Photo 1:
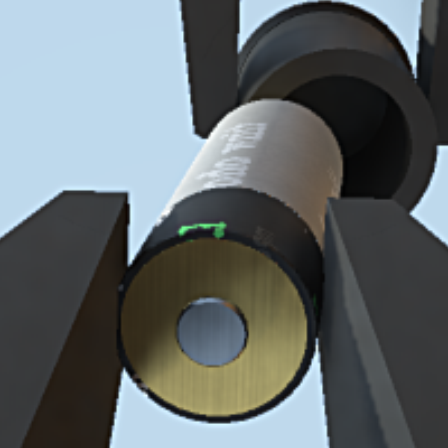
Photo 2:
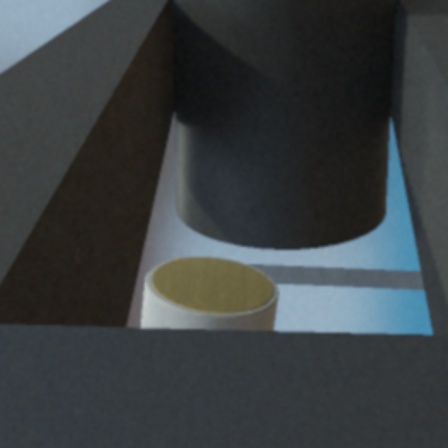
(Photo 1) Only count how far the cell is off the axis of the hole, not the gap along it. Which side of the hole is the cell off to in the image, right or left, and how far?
Left, 10 mm

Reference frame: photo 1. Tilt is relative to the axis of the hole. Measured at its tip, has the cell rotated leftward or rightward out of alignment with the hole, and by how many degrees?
Rightward, 6°

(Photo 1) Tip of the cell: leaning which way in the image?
Right
